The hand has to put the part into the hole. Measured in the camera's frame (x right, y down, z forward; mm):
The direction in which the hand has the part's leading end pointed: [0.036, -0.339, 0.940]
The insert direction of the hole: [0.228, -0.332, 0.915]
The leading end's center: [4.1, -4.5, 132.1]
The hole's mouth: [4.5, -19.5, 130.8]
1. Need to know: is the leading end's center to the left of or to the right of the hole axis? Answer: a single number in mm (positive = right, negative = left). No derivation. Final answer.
0.4
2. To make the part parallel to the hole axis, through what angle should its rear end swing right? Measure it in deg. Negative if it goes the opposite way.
-11
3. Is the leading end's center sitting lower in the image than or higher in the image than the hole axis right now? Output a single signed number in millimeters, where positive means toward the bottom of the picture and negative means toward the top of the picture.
14.5
